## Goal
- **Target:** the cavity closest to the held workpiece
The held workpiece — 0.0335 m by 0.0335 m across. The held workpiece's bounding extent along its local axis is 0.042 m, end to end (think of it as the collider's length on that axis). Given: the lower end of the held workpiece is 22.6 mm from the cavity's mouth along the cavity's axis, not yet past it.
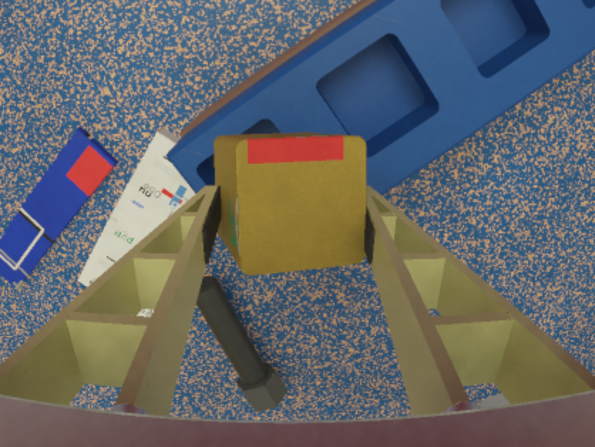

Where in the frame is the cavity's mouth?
(257, 178)
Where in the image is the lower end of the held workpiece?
(265, 184)
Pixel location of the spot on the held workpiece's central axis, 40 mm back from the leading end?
(302, 204)
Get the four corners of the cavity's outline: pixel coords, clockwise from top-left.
(193, 168), (267, 114), (321, 189), (248, 237)
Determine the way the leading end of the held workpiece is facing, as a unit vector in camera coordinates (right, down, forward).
[-0.26, -0.12, 0.96]
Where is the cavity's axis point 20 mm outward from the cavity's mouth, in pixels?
(253, 197)
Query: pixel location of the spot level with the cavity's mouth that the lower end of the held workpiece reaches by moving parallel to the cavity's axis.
(269, 165)
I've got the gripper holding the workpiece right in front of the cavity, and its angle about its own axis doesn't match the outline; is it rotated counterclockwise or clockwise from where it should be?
It's rotated 36° clockwise from where it should be.
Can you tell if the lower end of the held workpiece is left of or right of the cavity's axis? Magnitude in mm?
Right, 3 mm
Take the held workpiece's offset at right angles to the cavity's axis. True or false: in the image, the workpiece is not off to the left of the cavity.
True
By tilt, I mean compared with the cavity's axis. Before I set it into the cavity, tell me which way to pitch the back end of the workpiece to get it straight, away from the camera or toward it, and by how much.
Away from the camera by 15°
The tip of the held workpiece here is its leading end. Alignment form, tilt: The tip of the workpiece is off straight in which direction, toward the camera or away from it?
The tip is off straight by 15° away from the camera.
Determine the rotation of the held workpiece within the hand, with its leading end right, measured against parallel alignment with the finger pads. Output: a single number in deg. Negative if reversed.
-15
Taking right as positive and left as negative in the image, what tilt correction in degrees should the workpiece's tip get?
14°
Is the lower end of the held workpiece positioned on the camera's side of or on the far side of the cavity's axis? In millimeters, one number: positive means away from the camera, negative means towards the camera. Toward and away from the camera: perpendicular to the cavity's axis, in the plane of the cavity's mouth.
-6
